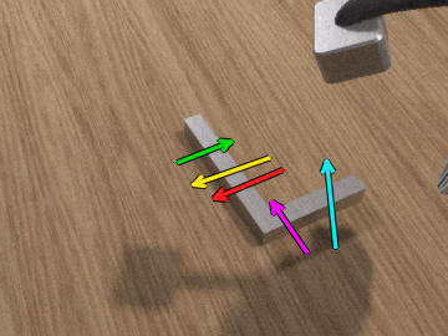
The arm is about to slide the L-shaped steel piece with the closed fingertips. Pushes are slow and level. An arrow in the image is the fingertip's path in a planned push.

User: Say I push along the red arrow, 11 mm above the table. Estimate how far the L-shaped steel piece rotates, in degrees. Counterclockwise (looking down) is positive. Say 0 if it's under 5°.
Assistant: 7
